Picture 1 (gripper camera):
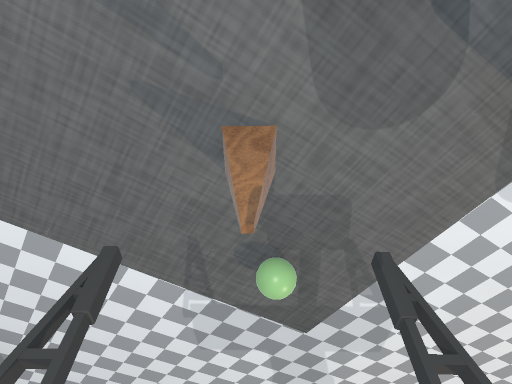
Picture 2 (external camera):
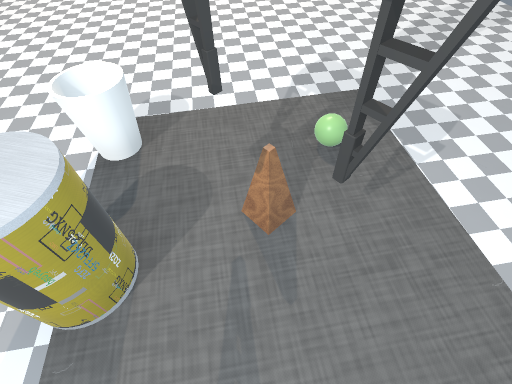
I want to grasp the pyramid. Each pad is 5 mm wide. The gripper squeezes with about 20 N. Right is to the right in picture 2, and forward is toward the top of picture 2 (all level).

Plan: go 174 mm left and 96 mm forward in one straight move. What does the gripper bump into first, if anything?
Nothing
